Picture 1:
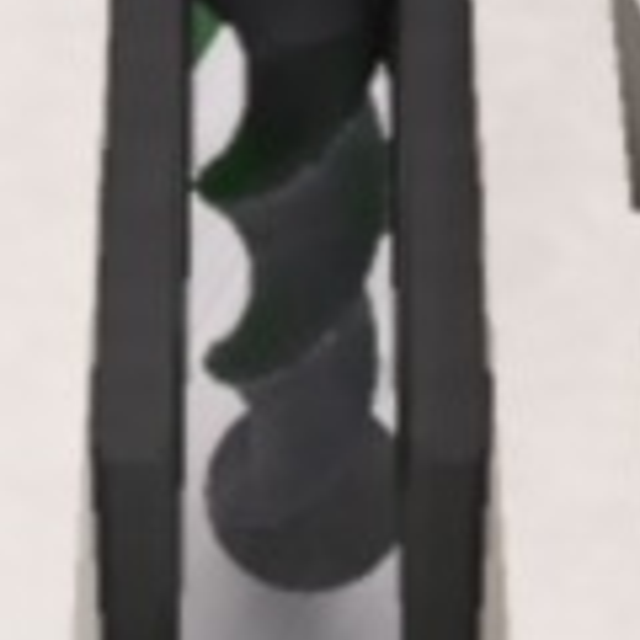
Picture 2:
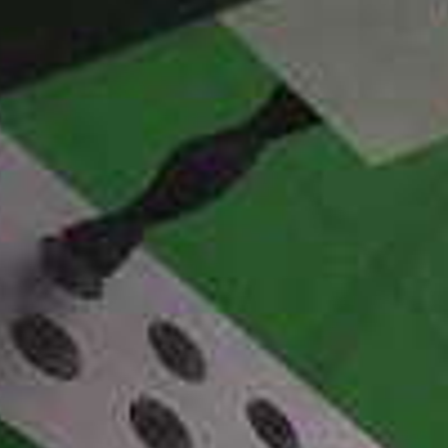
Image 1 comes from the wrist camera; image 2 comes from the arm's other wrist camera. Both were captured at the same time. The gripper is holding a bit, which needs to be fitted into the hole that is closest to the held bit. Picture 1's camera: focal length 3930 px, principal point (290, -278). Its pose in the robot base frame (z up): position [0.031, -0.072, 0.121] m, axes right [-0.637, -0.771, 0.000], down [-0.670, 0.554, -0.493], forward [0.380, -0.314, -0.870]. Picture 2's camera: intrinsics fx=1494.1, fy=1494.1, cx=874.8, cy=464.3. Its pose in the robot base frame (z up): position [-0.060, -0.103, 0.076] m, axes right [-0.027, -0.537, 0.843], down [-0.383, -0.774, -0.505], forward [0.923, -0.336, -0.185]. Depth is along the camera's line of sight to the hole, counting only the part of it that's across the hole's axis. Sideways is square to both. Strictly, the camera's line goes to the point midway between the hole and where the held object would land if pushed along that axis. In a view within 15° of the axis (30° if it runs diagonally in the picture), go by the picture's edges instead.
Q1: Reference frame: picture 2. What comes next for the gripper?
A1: It's lined up and straight, so guide it straight in.

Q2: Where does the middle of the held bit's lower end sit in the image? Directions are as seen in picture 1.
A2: (290, 471)

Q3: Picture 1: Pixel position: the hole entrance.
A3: (308, 491)

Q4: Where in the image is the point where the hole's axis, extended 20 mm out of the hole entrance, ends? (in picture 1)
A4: (311, 238)

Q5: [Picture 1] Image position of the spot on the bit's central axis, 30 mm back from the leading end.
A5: (290, 45)

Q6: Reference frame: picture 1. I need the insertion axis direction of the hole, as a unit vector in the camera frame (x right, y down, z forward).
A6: [0.00, 0.49, 0.87]

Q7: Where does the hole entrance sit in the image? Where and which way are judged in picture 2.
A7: (71, 267)

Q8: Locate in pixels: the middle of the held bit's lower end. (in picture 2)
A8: (83, 254)

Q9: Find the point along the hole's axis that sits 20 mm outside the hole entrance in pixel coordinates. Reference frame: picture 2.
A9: (261, 132)

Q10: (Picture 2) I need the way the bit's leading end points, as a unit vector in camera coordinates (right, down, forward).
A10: [-0.84, 0.50, 0.18]

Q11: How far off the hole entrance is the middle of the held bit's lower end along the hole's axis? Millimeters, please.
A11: 1 mm

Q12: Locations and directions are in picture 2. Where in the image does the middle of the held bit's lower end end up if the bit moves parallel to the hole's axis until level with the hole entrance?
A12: (71, 262)

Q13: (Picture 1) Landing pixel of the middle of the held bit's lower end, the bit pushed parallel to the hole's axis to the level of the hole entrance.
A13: (290, 485)
